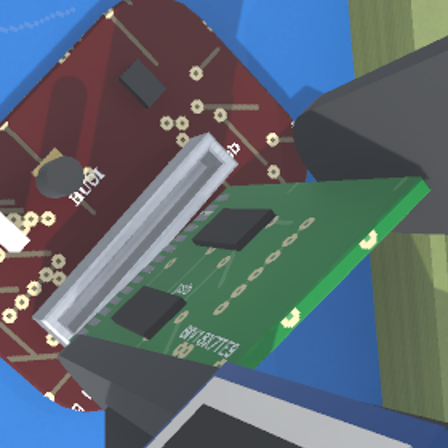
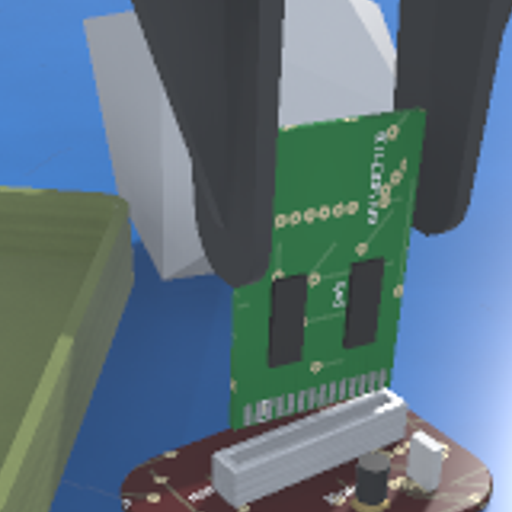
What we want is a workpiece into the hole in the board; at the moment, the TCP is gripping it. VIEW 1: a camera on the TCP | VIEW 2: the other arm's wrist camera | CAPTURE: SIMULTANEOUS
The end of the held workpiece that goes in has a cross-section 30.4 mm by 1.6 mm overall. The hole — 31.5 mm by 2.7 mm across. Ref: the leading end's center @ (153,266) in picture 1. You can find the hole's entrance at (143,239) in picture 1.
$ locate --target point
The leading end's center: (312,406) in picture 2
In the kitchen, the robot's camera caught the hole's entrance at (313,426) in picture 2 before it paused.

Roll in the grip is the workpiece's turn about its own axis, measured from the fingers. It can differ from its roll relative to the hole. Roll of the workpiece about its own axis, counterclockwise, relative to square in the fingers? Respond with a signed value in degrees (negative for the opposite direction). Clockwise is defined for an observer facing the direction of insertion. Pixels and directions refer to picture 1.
0.0

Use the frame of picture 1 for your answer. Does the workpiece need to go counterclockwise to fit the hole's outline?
Yes

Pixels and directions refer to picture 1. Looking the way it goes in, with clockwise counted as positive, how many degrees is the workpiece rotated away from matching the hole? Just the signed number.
+4.2

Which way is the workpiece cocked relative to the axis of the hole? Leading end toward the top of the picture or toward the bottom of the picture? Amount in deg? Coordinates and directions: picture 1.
up, 3.0°

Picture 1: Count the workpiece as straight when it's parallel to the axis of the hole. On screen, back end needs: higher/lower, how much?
Higher, 3.0°

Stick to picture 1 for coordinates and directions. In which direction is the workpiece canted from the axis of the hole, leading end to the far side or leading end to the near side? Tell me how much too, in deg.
far side, 1.2°
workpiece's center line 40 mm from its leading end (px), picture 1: (286,296)
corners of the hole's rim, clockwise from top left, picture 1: (210,149), (223,163), (74,333), (60,320)
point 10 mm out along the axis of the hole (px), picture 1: (168,238)
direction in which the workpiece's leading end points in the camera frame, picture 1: [-0.28, -0.09, 0.96]
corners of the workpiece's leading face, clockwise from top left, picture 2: (228,426), (384,384), (390,388), (233,430)
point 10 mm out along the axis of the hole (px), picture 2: (316,371)
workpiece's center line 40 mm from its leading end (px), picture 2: (333,154)
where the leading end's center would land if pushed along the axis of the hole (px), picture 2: (311,413)
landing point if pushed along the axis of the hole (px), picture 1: (150,266)

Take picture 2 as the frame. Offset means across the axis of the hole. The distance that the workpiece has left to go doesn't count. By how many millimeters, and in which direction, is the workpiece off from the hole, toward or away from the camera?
3.7 mm away from the camera

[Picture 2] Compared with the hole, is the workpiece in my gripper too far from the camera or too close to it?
It's too far from the camera.
